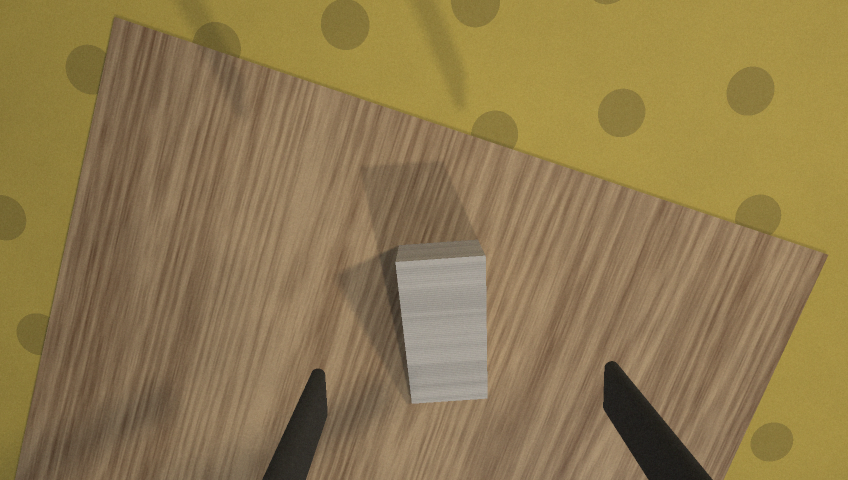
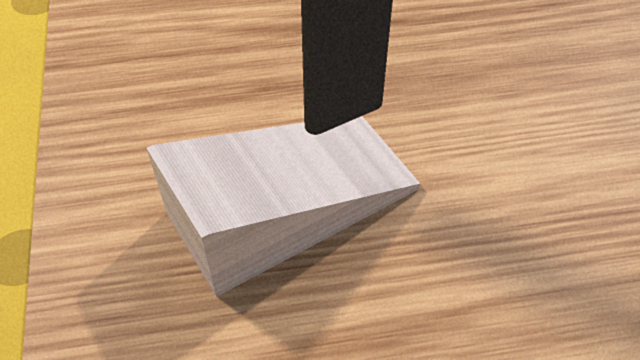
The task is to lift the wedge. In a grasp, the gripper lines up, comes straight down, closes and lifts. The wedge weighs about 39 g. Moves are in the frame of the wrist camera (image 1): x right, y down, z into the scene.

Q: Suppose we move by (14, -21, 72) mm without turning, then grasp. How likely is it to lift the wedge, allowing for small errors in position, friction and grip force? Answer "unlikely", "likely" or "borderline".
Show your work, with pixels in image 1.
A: Open fingertips: (389, 297) and (583, 292)
Their height above the table: 8 mm
Way in: clear.
The fingers overlap it by 19 mm from their tips.
Width at the pads: 33 mm
Once gripped, the pads press on it head-on.
Weight: about 39 g
Center of mass: (443, 308), 5 mm horizontally from the middle of where it's gripped
The pads can hold that.
Answer: likely
